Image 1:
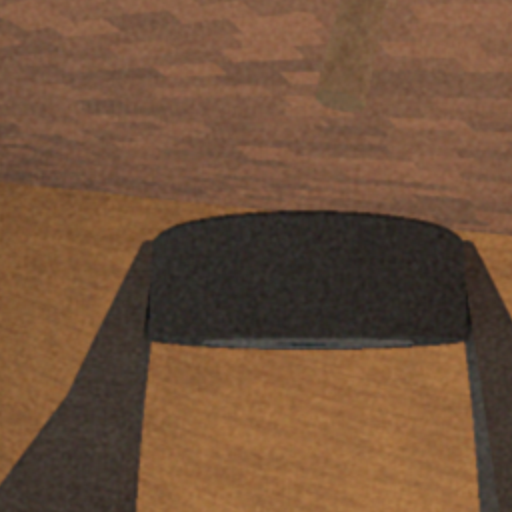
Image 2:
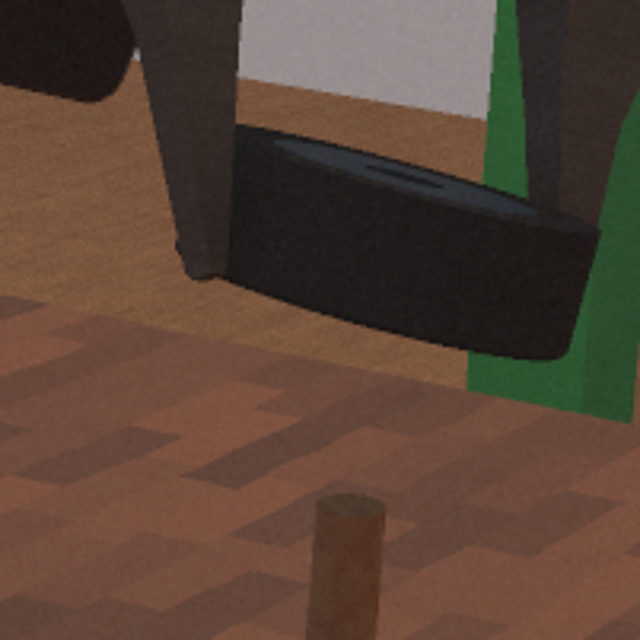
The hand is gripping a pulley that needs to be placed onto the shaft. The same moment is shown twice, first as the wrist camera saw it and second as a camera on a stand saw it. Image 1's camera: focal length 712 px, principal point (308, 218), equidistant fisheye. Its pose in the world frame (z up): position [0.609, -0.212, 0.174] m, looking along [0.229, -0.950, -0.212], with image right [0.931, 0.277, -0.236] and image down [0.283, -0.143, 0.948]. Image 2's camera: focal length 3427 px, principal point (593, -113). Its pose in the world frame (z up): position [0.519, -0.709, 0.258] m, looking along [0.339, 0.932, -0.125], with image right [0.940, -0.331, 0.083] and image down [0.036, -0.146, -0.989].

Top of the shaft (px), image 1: (339, 101)
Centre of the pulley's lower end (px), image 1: (308, 244)
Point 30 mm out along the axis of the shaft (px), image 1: (296, 273)
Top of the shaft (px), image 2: (351, 504)
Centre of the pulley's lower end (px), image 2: (370, 303)
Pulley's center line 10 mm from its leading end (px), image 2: (392, 223)
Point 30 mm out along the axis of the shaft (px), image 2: (369, 264)
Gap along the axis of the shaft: 25 mm
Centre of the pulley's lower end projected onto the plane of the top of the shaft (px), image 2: (354, 503)
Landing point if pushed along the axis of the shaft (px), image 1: (343, 102)
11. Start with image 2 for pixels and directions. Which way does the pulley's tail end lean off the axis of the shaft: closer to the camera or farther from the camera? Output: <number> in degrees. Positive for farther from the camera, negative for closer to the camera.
7.7
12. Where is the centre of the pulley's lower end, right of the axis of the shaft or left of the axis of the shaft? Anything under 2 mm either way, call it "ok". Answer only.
ok
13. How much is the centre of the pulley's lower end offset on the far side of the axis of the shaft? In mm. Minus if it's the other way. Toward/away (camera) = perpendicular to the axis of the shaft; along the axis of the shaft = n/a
1
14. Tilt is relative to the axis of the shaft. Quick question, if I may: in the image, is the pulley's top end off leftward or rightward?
It is off 11.2° rightward.
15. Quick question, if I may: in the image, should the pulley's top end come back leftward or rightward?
It should come back 11.2° leftward.
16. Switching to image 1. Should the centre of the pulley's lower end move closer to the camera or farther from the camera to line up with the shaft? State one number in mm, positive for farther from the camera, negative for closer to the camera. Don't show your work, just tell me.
0
